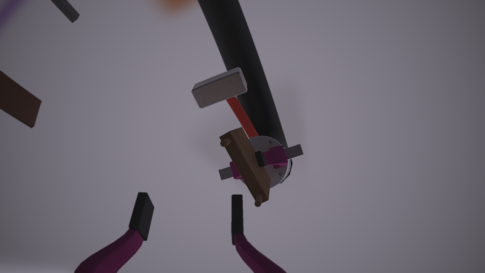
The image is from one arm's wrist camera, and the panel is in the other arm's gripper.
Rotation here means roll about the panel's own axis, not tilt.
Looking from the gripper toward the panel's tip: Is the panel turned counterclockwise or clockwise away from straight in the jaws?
Clockwise
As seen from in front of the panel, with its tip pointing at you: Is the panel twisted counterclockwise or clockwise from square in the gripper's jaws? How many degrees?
10° counterclockwise
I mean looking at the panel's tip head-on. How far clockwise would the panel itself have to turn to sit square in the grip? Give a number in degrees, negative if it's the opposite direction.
10
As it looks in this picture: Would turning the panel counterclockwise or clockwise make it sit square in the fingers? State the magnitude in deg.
10° clockwise
